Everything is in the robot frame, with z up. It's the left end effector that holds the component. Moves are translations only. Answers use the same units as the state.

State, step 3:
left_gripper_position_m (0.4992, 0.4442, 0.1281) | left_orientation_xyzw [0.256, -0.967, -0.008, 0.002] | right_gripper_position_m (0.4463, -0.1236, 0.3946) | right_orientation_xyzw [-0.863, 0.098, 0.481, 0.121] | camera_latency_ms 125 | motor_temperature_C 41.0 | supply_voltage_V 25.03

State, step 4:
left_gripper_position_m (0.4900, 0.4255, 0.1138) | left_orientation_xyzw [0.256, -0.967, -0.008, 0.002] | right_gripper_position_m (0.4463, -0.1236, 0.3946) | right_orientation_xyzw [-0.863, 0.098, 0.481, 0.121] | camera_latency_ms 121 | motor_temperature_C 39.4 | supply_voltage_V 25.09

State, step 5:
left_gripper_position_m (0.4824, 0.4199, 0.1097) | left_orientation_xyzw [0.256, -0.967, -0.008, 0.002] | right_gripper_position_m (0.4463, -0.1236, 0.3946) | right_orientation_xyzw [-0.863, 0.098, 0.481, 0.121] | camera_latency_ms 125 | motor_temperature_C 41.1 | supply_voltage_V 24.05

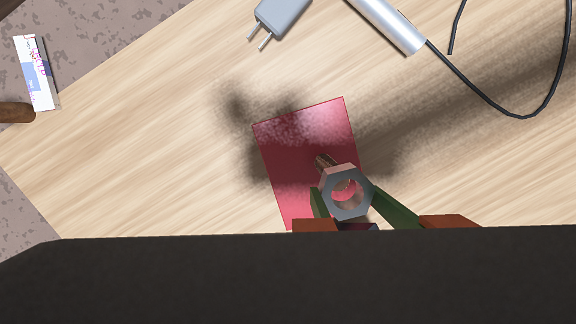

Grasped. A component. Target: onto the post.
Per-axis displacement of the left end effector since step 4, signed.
(-0.0076, -0.0056, -0.0041)
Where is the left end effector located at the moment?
(0.4824, 0.4199, 0.1097)
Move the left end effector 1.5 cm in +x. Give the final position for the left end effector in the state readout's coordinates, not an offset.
(0.4974, 0.4199, 0.1097)
